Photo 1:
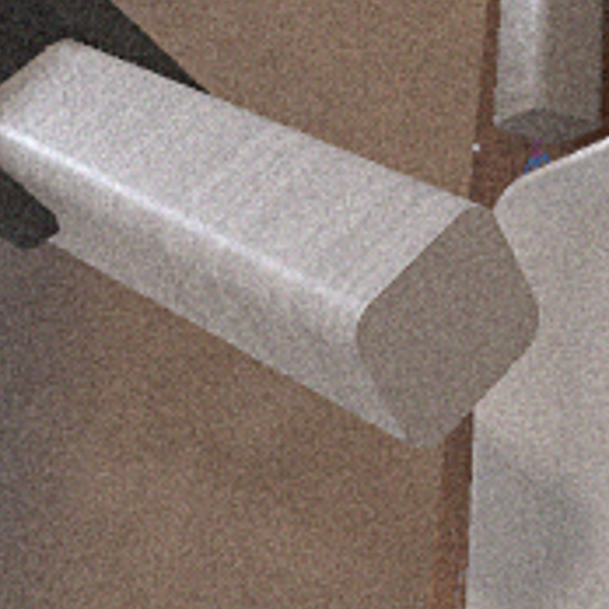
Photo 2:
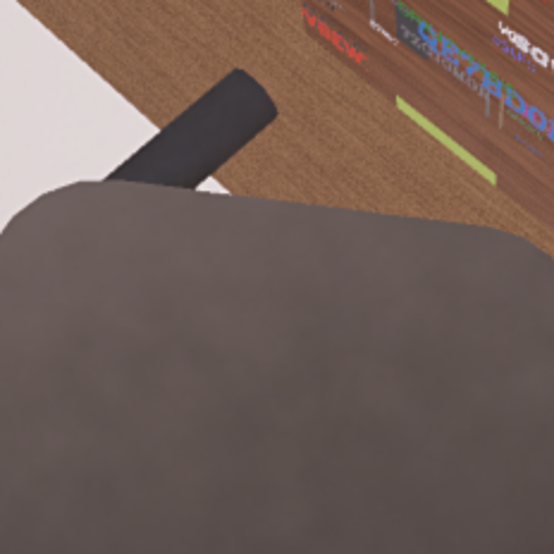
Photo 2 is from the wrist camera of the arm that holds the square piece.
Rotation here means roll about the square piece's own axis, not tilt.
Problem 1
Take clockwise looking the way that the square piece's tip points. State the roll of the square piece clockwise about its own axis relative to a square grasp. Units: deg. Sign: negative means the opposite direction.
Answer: 9
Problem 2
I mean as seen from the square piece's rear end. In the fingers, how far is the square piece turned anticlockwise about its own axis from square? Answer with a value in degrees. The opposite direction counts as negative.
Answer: -9
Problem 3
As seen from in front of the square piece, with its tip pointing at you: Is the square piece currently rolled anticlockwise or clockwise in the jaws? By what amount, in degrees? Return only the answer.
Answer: 9° anticlockwise
